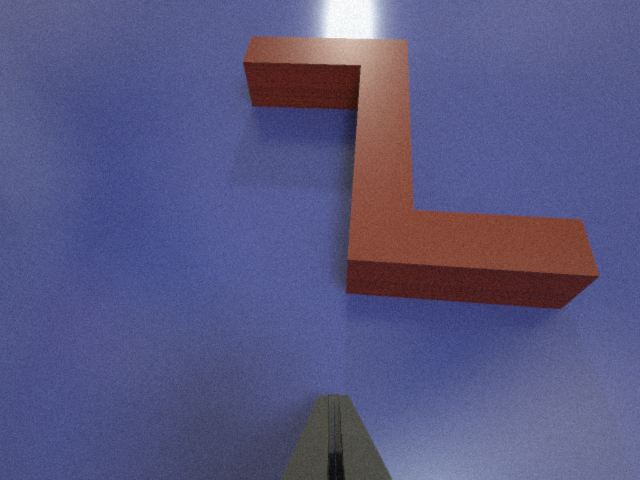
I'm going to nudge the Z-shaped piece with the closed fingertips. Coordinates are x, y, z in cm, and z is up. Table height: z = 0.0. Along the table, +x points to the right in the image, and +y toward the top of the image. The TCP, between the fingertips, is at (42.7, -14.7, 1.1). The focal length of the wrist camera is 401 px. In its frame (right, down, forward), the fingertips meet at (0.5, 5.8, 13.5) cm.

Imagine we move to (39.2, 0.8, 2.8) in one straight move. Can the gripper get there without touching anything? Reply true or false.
true

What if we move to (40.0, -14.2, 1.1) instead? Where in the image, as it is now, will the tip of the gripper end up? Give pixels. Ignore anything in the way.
(255, 396)
